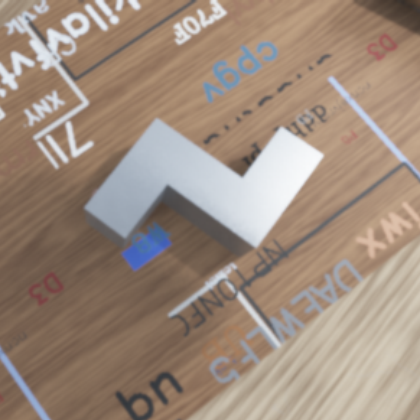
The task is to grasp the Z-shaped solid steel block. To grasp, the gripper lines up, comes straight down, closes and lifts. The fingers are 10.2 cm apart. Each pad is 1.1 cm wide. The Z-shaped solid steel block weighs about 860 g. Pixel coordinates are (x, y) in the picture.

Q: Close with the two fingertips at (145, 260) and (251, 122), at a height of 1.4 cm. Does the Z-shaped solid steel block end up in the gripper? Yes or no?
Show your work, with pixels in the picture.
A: Way in: clear.
The fingers overlap it by 1.2 cm from their tips.
Width at the pads: 2.6 cm
Once gripped, the pads press on it head-on.
Weight: about 860 g
Center of mass: (199, 190), 0.0 cm horizontally from the middle of where it's gripped
The pads can hold that.
Answer: Yes
